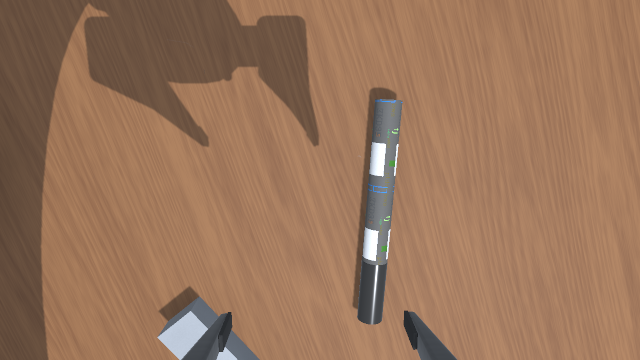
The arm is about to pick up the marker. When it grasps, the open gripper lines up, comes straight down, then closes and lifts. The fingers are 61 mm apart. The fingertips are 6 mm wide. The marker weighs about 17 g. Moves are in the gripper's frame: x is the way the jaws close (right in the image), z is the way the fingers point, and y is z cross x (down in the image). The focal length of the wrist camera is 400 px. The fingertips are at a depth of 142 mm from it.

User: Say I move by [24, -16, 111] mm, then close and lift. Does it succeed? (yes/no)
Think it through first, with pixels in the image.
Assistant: Open fingertips: [306, 199] and [404, 198]
Their height above the table: 6 mm
Way in: clear.
The fingers overlap it by 10 mm from their tips.
Width at the pads: 16 mm
Once gripped, the pads press on it about 5° from head-on.
Weight: about 17 g
Center of mass: [378, 215], 10 mm horizontally from the middle of where it's gripped
The pads can hold that.
Answer: yes
